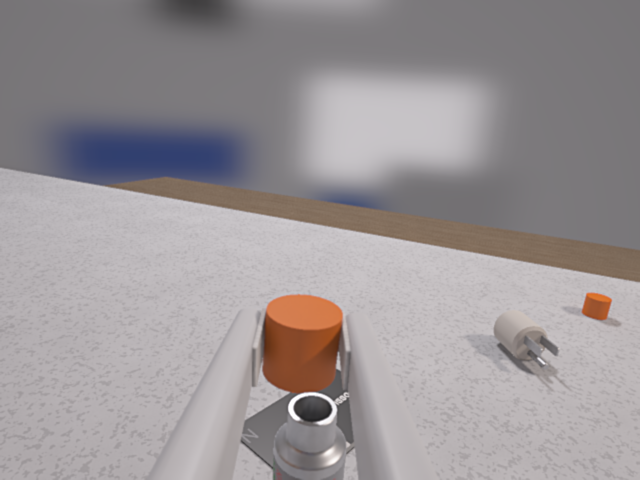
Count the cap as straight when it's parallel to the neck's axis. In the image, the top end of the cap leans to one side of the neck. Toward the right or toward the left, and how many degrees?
Toward the right, 2°
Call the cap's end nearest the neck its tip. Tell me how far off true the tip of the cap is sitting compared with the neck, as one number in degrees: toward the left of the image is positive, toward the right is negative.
2°
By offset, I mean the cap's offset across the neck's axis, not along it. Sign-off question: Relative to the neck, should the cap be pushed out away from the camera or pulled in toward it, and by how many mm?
Out away from the camera, 2.7 mm
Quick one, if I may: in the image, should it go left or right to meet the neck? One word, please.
right
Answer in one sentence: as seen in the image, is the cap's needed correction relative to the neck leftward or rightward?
Its needed correction is rightward.
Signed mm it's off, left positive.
4.7 mm
